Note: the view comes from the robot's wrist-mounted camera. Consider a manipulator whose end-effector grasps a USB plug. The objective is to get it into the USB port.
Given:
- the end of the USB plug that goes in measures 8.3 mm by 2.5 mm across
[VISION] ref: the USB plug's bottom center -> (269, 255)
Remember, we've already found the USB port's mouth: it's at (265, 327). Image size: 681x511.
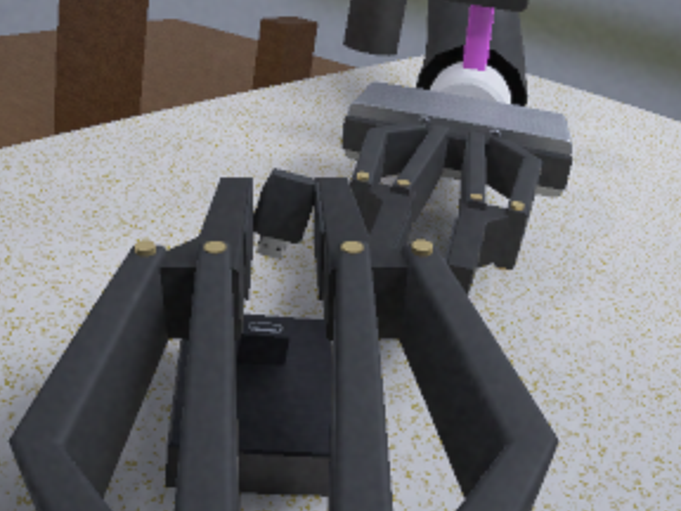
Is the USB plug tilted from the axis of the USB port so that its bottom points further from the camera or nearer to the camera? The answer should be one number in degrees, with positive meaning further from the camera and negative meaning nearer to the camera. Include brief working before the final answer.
If it were straight, the USB plug would be seen about 60° from end-on
It's seen about 62° from end-on
Its rear end leans 62 - 60 = 2° further from the camera, so its bottom points nearer to the camera
So: -2
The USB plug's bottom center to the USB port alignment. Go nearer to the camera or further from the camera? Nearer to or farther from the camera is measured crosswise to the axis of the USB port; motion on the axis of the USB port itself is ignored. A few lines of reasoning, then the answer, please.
Bottom at (269, 255), USB port at (265, 327)
Gap along the axis ≈ 15.8 mm
Pushed straight in, it lands at (262, 300)
Its miss has a component of 26.2 px further from the camera
Scale that way ≈ 1.97 px/mm
Offset = 26.2 / 1.97 = 13.3 mm
So: Nearer
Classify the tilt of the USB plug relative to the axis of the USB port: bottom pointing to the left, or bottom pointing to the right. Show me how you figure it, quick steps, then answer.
Bottom at (269, 255)
20 mm back along its center line: (289, 193)
If it were straight, that would be at (278, 192)
The difference has a component of 10.9 px to the right
At about 3.66 px/mm, that's 10.9 / 3.66 = 3.0 mm
Its rear end leans asin(3.0 / 20) = 9° that way, so its bottom points to the left
So: Left
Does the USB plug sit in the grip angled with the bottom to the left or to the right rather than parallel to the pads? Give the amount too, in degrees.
Left, 16°
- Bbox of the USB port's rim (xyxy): [250, 323, 280, 331]
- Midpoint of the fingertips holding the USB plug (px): (283, 208)
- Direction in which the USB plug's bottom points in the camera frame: [-0.28, 0.90, 0.32]
